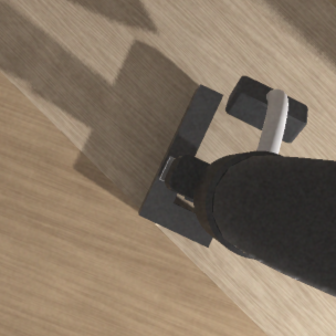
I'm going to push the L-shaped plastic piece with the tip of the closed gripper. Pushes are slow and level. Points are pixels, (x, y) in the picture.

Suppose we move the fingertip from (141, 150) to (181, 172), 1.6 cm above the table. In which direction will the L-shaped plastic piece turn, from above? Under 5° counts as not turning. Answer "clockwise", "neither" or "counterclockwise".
neither
